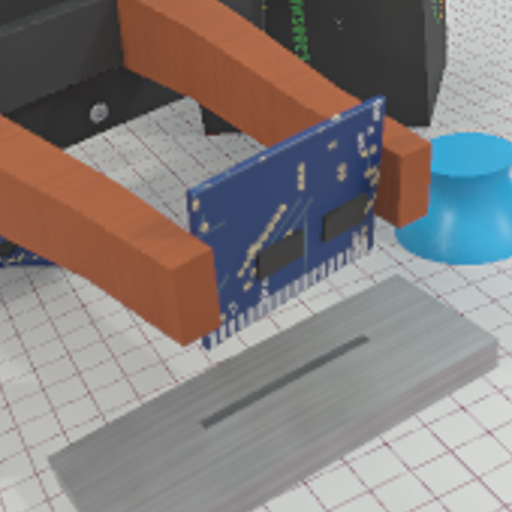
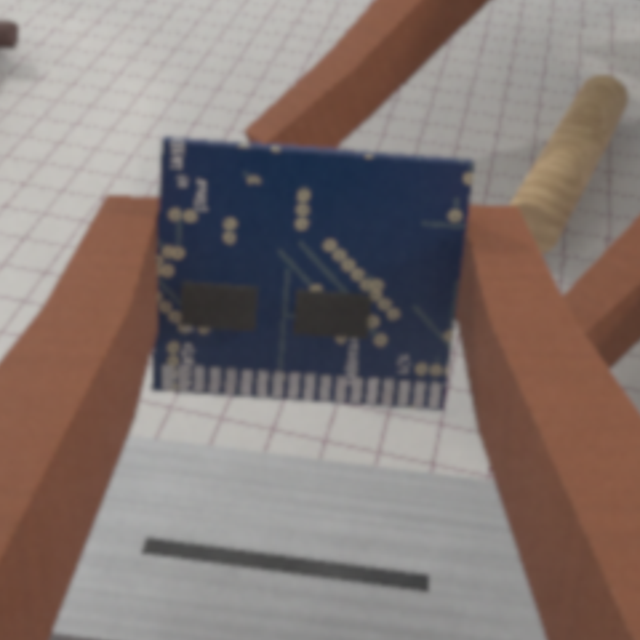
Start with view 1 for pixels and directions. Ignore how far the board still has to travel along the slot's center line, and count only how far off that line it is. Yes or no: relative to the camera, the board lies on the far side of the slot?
No
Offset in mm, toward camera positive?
7 mm
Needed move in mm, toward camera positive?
-7 mm
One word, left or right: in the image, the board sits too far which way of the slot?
right
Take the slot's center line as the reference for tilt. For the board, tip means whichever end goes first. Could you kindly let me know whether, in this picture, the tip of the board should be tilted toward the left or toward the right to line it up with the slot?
The tip should be tilted toward the right.
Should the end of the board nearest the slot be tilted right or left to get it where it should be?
right
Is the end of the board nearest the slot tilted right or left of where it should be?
left
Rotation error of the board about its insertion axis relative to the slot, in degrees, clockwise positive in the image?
-6
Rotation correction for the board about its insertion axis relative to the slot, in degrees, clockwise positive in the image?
+6
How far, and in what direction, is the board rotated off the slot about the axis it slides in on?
6 degrees counterclockwise
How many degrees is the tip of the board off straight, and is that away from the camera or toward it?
13°, away from the camera
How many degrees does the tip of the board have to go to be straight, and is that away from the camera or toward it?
13°, toward the camera
